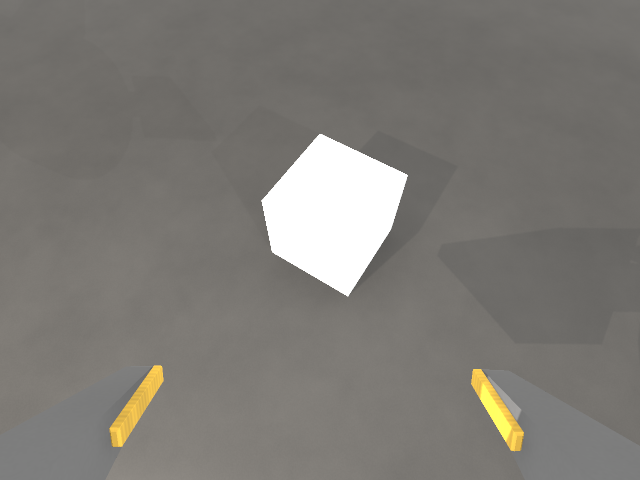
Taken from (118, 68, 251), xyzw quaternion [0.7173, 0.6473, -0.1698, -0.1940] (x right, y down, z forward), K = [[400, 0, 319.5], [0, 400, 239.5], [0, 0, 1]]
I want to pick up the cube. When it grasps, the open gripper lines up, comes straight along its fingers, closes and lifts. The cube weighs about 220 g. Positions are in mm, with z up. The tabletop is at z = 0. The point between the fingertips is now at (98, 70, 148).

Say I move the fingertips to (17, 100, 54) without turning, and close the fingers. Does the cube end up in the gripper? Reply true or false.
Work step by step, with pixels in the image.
Open fingertips: (288, 253) and (425, 255)
Their height above the table: 54 mm
Way in: clear.
The fingers overlap it by 6 mm from their tips.
They only catch its edge, so the first finger pushes it aside.
Answer: false

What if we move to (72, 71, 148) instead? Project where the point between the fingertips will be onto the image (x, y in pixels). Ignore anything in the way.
(311, 280)

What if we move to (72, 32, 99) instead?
(212, 342)

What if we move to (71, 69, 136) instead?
(304, 295)

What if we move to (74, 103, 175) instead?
(453, 226)

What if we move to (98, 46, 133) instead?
(230, 395)

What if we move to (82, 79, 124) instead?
(342, 336)

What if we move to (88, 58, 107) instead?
(280, 373)

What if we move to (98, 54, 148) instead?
(254, 380)
